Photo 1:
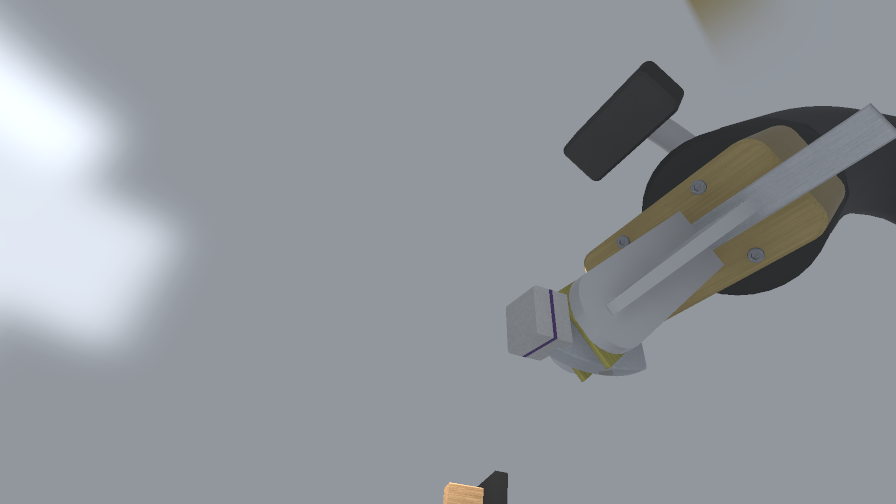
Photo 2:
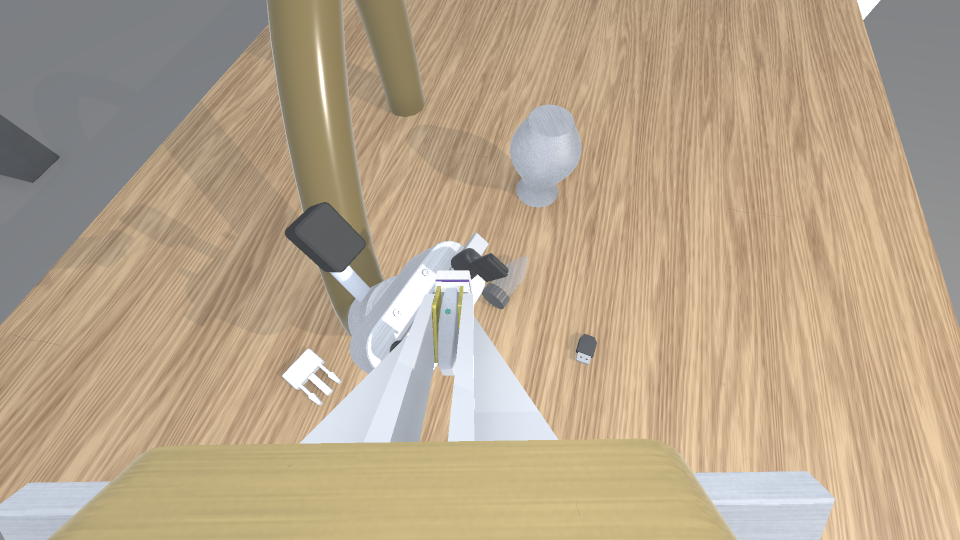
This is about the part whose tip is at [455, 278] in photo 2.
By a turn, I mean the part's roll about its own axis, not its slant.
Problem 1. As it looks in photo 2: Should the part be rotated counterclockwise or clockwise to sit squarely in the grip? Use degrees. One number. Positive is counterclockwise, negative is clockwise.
-4
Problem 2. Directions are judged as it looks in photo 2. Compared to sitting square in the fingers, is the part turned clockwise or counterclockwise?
counterclockwise
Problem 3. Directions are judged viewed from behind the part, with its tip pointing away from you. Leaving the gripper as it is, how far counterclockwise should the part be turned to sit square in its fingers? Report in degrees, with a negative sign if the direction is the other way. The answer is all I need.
-4
